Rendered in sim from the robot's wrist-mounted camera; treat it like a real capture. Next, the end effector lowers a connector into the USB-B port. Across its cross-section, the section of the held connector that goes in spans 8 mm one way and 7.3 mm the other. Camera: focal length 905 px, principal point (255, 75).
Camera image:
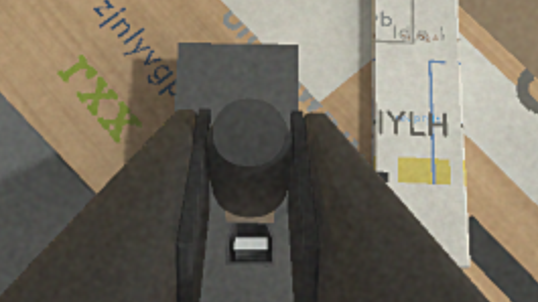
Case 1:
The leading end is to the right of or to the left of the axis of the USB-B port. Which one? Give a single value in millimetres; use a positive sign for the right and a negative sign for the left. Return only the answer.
0.2
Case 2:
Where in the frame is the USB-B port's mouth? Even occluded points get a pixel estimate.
(250, 242)
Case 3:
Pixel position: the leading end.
(250, 201)
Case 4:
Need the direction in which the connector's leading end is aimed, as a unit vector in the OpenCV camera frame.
[0.00, 0.40, 0.92]
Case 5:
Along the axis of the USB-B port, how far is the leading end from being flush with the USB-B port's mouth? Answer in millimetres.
Can't tell exactly from nearly end-on: about 25 to 45 mm. A look from the side would settle it.
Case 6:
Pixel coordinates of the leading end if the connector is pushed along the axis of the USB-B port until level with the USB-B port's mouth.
(251, 243)
